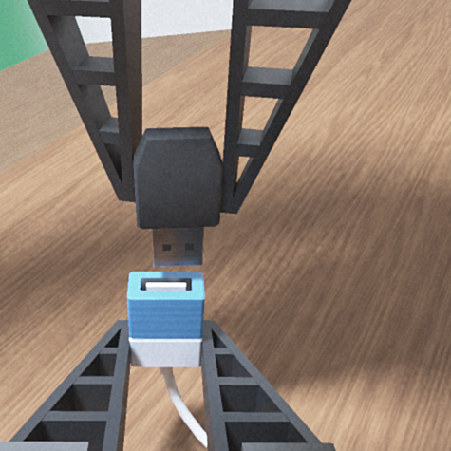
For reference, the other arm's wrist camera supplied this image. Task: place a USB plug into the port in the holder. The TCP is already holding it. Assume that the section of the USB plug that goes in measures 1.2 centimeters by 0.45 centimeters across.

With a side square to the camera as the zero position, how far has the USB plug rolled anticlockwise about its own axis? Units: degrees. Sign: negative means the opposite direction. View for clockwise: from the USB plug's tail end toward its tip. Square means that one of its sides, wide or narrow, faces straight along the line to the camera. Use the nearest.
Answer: +3
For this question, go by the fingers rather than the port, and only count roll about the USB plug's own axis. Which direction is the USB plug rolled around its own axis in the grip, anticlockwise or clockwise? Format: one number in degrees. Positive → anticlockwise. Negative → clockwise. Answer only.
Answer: +15
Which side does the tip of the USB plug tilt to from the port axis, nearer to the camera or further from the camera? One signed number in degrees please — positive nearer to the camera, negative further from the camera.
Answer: -2
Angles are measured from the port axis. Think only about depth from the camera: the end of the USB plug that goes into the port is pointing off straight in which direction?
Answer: Away from the camera
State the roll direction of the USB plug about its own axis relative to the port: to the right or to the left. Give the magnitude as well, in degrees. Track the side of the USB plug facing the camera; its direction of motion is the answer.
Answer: right, 3°
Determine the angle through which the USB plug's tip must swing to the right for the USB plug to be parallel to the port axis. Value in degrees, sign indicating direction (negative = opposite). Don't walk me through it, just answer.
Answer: -1
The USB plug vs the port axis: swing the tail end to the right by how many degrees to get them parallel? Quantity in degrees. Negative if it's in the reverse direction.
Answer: +1
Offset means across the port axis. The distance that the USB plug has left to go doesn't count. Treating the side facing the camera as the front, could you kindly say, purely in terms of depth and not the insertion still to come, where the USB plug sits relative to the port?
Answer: Behind it
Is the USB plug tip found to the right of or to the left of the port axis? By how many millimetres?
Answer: right, 2.7 mm
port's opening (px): (166, 284)
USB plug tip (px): (177, 261)
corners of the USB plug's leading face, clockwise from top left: (152, 256), (201, 254), (203, 265), (152, 267)
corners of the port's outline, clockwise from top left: (140, 277), (192, 278), (192, 291), (139, 290)
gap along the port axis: 5.0 mm
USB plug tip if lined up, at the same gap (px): (166, 267)
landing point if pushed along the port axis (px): (177, 277)
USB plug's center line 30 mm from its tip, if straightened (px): (179, 142)
